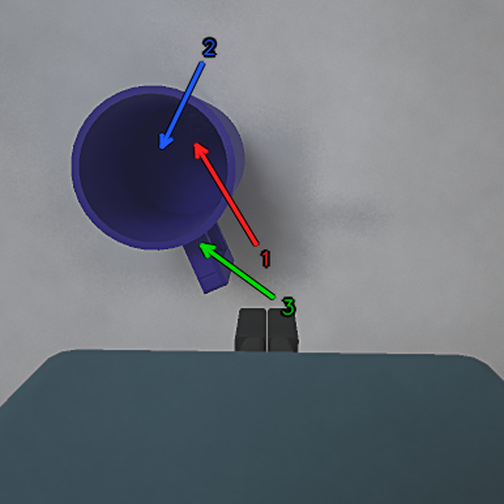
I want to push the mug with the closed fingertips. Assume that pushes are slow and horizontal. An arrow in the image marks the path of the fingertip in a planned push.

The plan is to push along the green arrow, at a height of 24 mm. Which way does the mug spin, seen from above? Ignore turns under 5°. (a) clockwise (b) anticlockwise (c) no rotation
a
